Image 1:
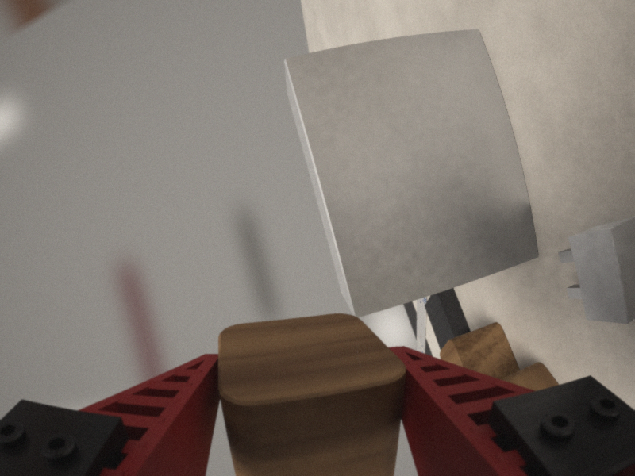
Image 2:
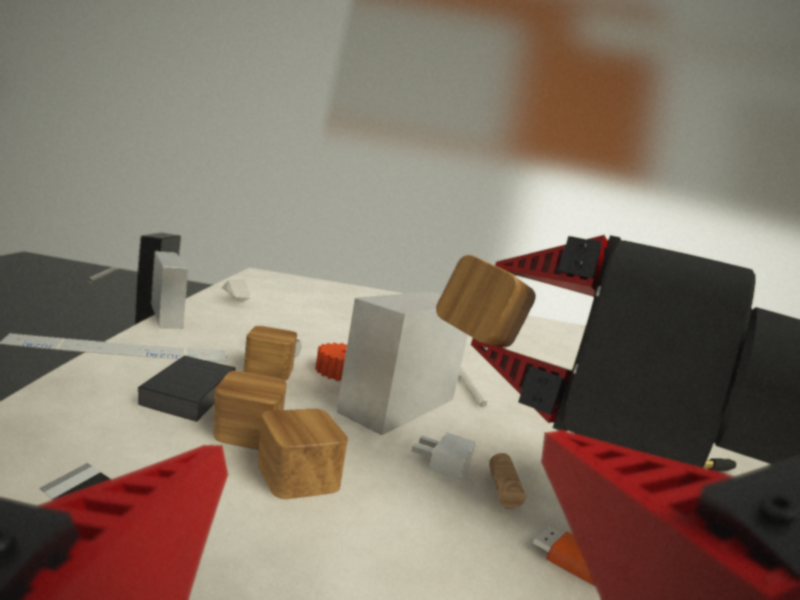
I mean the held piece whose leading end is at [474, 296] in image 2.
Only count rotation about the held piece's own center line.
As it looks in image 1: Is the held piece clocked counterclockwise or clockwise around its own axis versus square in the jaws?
Counterclockwise

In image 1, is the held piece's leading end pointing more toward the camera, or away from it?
Away

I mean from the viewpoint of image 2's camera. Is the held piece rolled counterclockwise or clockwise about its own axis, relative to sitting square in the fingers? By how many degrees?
11° clockwise

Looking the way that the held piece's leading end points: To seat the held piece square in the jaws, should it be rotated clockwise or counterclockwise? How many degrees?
11° clockwise

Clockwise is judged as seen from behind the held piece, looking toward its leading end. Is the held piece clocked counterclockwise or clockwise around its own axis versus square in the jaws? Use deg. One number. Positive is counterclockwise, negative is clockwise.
+11
